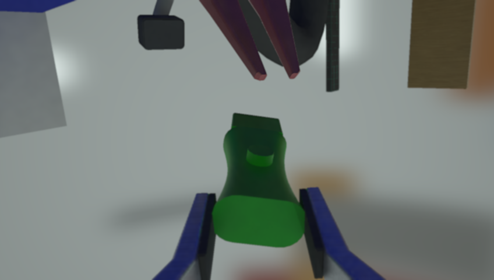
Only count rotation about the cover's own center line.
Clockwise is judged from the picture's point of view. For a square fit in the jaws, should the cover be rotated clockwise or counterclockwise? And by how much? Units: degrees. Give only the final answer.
counterclockwise, 11°
